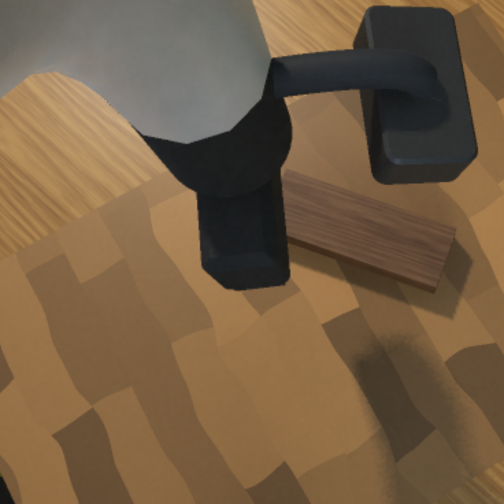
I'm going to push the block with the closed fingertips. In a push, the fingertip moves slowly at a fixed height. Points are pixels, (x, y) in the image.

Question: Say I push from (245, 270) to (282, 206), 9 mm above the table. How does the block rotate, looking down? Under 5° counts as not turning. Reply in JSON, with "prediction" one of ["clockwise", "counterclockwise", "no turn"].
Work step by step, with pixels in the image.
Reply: In the image, it goes mostly up.
The center of mass is at (360, 231).
The push's line passes left of the center of mass.
Pushing up, left of the center of mass, turns it clockwise.
Answer: {"prediction": "clockwise"}
